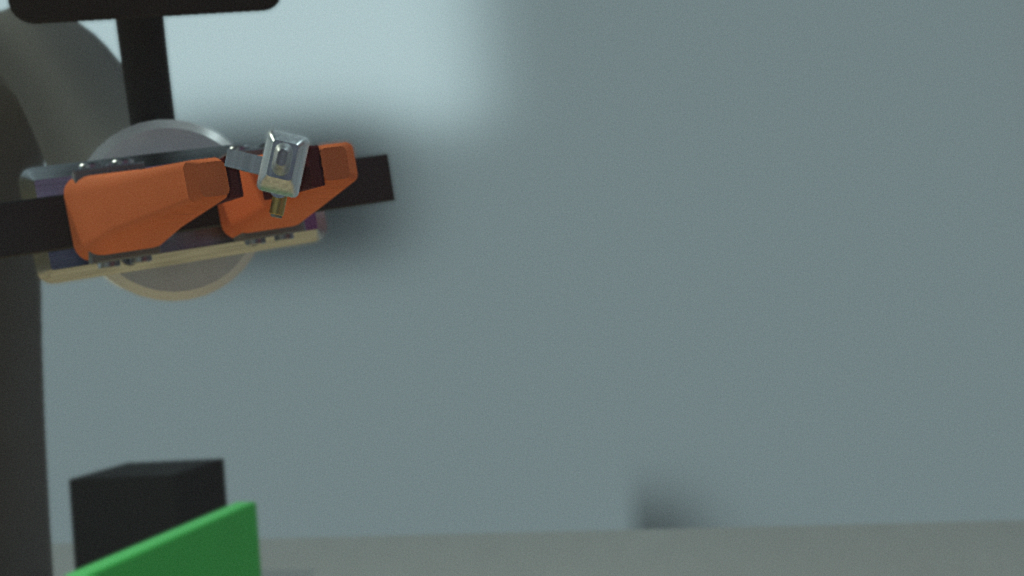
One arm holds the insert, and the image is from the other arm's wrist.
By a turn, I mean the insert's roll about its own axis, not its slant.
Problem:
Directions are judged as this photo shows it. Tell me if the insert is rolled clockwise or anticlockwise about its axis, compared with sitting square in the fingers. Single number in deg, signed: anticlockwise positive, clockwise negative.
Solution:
-22

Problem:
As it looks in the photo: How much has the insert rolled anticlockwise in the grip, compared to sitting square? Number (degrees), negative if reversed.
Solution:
-22

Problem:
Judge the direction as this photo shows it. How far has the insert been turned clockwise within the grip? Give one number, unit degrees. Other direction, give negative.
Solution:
22

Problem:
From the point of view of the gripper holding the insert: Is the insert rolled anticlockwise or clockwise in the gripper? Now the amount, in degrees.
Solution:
Anticlockwise, 22°
